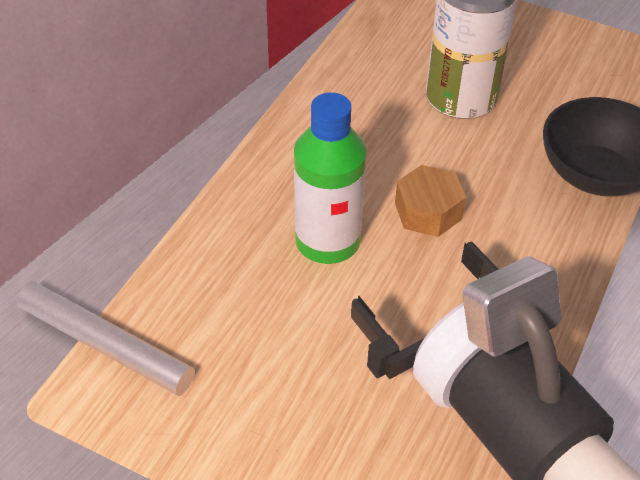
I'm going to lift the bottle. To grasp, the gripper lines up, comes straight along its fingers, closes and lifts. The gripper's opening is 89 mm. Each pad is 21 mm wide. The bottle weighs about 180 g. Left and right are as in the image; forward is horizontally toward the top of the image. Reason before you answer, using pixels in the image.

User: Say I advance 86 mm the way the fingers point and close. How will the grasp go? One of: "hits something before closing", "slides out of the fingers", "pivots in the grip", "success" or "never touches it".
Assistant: Open fingertips: (293, 224) and (393, 178)
Their height above the table: 60 mm
Way in: clear.
The fingers overlap it by 8 mm from their tips.
They meet a corner or a slope.
That's too steep for friction to hold.
Answer: slides out of the fingers
